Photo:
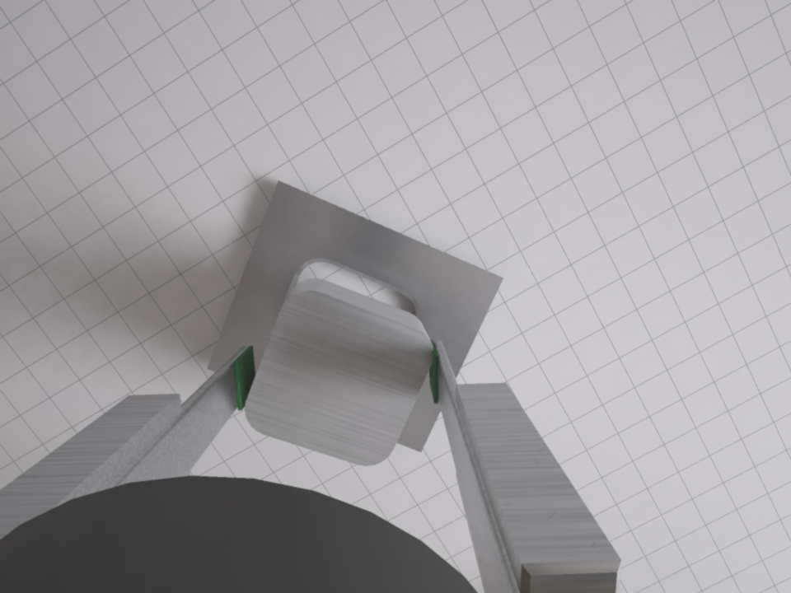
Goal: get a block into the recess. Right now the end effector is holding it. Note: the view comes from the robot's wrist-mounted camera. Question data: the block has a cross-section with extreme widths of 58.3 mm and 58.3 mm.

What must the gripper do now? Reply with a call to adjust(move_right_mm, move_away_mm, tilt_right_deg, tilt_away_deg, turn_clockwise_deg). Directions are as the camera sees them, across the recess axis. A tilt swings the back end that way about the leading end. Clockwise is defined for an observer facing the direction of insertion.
adjust(-2.8, -0.2, -4, -1, 1)
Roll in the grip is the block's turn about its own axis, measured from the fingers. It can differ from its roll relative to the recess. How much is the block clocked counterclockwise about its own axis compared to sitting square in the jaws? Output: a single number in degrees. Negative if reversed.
-24
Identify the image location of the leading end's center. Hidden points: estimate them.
[341, 359]
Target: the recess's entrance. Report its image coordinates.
[342, 336]
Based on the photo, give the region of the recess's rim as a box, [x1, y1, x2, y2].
[261, 254, 424, 413]
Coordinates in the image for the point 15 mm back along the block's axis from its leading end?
[340, 373]
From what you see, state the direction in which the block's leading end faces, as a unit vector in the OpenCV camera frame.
[-0.09, -0.22, 0.97]
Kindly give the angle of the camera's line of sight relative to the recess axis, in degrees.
16°
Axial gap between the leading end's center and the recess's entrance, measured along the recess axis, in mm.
33.8 mm
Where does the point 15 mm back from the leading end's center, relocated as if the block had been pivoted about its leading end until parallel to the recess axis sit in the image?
[337, 371]
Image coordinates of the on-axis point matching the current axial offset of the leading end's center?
[335, 357]
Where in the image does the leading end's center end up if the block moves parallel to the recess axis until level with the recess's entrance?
[347, 338]
